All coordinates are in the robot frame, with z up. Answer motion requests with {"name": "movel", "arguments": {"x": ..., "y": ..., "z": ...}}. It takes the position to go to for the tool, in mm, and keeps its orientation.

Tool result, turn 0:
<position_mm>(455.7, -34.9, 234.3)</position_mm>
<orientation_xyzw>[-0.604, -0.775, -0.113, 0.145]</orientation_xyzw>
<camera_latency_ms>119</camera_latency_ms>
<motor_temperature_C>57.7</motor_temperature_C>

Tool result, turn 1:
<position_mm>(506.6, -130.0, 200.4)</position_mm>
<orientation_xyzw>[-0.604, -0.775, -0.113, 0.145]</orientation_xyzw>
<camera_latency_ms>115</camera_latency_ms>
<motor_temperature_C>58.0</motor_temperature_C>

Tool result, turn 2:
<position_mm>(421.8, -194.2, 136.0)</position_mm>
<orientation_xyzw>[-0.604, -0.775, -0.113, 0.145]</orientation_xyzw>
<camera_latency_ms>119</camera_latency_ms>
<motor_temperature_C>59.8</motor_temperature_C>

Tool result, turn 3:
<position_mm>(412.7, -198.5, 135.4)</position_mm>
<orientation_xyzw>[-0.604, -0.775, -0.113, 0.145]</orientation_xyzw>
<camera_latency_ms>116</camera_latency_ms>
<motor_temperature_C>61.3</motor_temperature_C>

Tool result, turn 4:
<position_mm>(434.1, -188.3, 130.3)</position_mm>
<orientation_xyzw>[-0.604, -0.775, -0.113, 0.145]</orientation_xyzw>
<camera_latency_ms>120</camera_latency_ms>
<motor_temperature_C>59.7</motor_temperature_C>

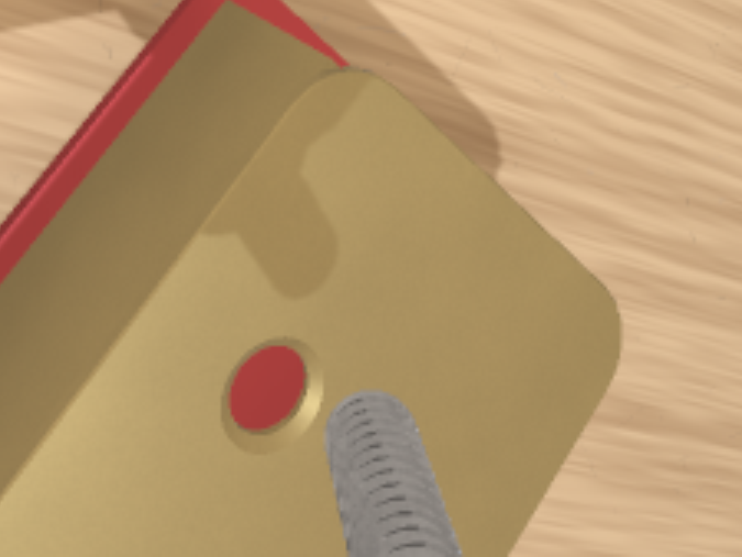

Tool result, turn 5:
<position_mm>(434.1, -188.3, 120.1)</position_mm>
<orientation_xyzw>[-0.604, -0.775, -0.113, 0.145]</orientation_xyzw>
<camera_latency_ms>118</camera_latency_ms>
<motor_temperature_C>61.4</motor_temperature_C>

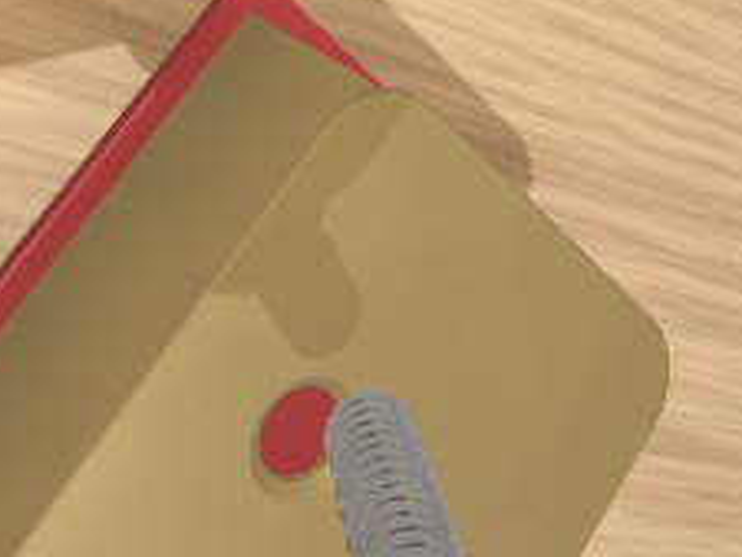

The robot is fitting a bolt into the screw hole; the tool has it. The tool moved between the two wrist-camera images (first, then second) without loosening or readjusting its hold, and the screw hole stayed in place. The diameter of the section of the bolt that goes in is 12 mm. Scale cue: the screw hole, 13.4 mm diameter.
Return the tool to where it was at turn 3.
{"name": "movel", "arguments": {"x": 412.7, "y": -198.5, "z": 135.4}}

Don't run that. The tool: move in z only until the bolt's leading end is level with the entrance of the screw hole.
{"name": "movel", "arguments": {"x": 434.1, "y": -188.3, "z": 103.4}}
